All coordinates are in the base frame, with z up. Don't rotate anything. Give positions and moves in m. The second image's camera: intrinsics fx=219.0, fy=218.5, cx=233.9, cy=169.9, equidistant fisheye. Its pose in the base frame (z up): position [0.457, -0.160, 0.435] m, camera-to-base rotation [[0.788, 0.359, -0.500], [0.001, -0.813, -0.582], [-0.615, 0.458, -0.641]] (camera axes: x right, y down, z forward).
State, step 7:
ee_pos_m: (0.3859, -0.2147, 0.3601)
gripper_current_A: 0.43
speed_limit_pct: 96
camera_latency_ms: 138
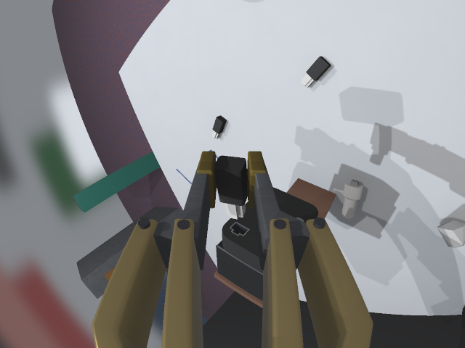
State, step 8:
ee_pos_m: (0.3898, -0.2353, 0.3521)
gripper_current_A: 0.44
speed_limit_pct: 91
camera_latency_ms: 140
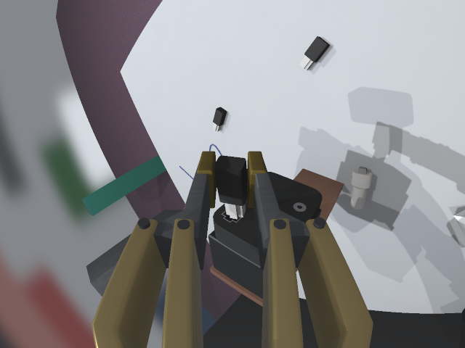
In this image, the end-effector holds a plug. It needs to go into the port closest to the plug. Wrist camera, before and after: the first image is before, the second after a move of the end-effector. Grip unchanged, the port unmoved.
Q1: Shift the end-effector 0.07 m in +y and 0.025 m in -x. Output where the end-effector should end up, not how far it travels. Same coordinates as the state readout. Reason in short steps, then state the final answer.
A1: Now at (0.3898, -0.2353, 0.3521)
Move by (-0.0250, 0.0700, 0.0000)
x: 0.3898 - 0.0250 = 0.3648
y: -0.2353 + 0.0700 = -0.1653
z: 0.3521 + 0.0000 = 0.3521
=> (0.3648, -0.1653, 0.3521)

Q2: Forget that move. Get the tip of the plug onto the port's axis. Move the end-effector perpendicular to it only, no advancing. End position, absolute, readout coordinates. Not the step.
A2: (0.3871, -0.2354, 0.3530)

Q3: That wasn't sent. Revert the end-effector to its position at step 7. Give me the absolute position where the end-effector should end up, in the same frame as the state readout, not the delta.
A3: (0.3859, -0.2147, 0.3601)
